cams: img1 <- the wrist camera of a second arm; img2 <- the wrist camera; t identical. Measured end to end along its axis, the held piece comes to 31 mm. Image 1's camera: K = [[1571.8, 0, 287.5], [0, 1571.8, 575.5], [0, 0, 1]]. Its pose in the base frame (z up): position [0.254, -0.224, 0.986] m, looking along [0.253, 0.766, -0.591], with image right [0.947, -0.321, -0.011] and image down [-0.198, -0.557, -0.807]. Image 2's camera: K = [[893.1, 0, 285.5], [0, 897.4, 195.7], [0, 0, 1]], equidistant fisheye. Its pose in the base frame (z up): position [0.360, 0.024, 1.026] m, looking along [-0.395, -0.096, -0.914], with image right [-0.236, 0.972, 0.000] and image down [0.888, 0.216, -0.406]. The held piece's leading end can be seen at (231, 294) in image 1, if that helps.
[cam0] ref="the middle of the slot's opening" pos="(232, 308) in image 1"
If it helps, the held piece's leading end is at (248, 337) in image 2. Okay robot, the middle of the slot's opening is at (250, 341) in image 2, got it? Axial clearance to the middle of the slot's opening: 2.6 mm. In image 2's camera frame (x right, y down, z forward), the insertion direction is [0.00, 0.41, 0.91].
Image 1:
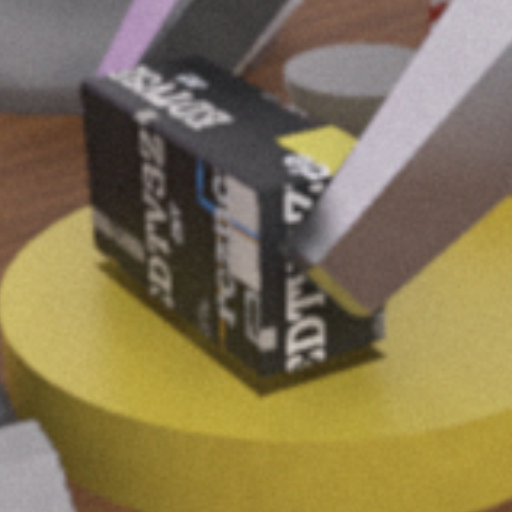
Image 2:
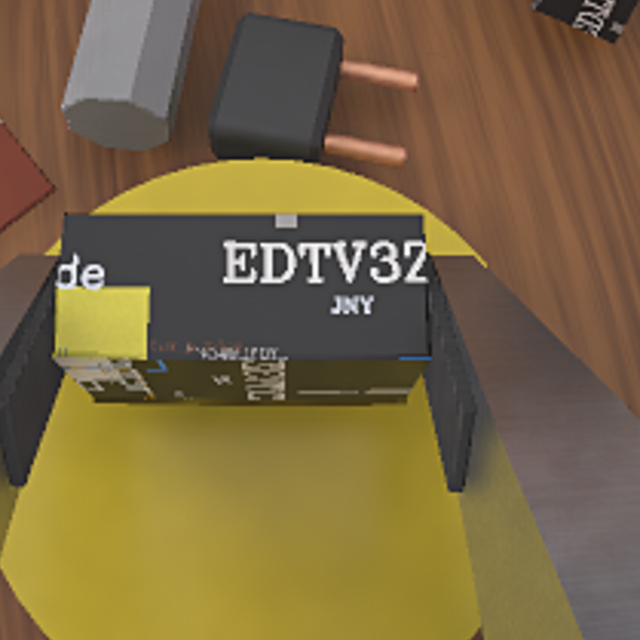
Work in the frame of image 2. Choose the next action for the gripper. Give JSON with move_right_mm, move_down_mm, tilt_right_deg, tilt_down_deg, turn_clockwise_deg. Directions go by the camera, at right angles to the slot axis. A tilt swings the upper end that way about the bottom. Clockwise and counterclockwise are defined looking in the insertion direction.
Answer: {"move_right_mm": 0.2, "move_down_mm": 0.1, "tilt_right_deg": 0, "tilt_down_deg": 0, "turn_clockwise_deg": 0}
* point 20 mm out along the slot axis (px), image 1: (228, 195)
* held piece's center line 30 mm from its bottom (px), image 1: (225, 119)
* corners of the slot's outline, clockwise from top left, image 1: (92, 264), (209, 233), (388, 356), (260, 398)
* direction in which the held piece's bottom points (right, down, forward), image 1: [0.01, 0.81, 0.59]
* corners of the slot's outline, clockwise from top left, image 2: (101, 278), (402, 279), (407, 404), (93, 402)
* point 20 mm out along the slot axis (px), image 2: (245, 310)
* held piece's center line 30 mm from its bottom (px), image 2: (240, 285)
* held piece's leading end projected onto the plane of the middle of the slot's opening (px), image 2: (249, 340)
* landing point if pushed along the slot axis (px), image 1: (232, 308)
